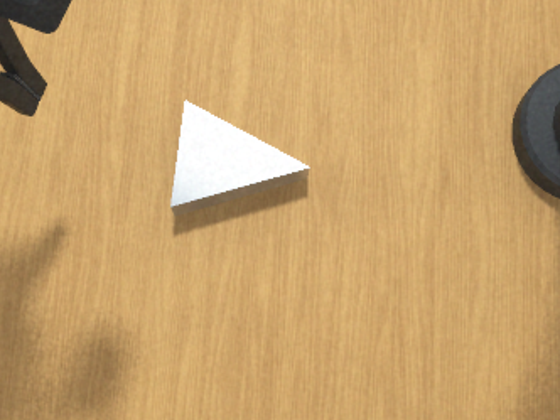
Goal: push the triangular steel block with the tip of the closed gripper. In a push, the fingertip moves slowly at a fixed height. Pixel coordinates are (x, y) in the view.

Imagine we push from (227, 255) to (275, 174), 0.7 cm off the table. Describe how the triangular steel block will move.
It slides, and turns counterclockwise by about 30° (seen from above).
